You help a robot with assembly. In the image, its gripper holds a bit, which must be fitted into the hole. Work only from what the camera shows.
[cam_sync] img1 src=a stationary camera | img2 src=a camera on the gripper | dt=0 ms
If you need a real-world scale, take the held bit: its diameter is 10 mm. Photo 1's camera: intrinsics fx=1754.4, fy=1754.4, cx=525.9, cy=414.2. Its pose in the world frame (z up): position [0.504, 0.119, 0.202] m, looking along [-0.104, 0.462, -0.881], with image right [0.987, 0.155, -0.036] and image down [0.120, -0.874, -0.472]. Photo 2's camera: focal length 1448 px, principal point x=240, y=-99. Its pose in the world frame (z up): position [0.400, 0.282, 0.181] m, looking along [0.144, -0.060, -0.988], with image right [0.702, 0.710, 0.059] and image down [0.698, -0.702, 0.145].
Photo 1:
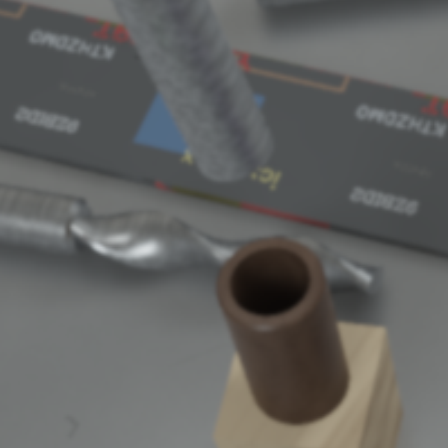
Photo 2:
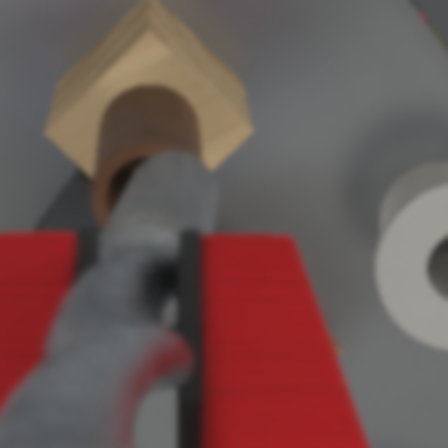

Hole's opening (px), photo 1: x=270, y=281
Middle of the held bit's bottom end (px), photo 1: x=237, y=156
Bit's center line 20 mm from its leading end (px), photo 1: x=180, y=40
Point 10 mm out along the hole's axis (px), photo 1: x=257, y=239
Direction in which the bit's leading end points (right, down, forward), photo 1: [0.20, 0.56, 0.81]
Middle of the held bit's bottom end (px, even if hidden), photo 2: x=174, y=193
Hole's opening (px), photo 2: x=148, y=197
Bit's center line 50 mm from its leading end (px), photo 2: x=139, y=294
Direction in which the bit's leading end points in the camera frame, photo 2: [0.01, 0.04, 1.00]
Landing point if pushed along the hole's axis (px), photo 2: x=172, y=144
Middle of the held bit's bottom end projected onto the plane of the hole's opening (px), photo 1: x=261, y=236
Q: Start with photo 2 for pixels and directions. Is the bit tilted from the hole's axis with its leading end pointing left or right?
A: Right
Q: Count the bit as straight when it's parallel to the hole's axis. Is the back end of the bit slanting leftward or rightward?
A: It slants leftward.
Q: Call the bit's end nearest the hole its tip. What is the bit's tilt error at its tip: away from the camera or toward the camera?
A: The tip is off by 11° away from the camera.
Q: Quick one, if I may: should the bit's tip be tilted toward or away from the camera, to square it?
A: Toward
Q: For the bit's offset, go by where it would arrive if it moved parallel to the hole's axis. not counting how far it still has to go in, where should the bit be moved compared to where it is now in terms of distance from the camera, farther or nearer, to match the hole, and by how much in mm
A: farther, 6.8 mm
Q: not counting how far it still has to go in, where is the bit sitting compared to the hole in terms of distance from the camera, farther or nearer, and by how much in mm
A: nearer, 6.8 mm
